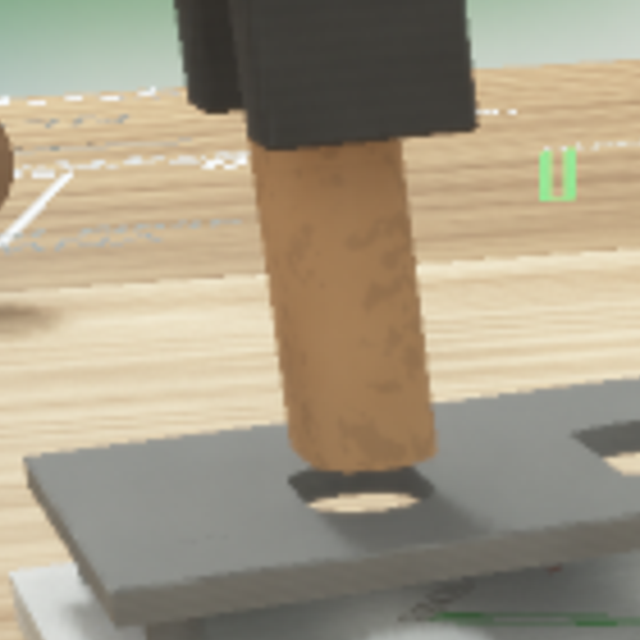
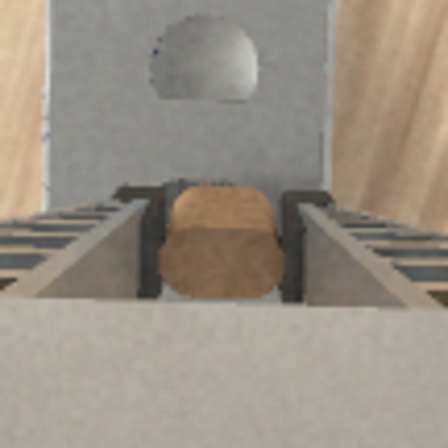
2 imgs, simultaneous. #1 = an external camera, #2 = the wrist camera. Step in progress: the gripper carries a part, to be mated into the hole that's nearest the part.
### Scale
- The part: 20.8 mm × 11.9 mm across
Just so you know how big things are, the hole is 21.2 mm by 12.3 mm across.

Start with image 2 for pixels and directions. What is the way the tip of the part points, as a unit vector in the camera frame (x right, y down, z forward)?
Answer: [0.00, -0.06, 1.00]
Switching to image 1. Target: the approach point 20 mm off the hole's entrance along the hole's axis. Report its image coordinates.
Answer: x=333, y=274
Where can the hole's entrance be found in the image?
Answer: x=360, y=485
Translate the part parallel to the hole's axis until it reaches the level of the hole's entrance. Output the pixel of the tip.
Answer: x=369, y=496
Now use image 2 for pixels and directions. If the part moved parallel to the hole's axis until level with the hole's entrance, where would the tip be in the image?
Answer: x=223, y=210
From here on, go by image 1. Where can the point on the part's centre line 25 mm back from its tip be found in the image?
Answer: x=327, y=174
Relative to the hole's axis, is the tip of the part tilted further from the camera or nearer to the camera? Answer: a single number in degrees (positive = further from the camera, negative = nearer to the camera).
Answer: 0
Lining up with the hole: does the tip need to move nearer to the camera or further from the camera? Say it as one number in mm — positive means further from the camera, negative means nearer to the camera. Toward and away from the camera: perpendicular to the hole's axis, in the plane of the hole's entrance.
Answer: 4.8
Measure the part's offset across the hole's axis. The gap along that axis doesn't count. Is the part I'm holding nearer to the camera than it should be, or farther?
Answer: It's nearer than it should be.
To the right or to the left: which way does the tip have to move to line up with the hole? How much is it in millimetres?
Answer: Left, 0.6 mm
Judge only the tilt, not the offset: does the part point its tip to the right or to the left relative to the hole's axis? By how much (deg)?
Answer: 0°
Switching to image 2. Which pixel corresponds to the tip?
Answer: x=223, y=214
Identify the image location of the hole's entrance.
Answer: x=200, y=208
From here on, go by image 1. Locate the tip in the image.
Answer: x=362, y=447
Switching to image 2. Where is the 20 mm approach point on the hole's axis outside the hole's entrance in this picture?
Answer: x=197, y=225
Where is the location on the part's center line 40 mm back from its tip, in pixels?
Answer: x=221, y=254
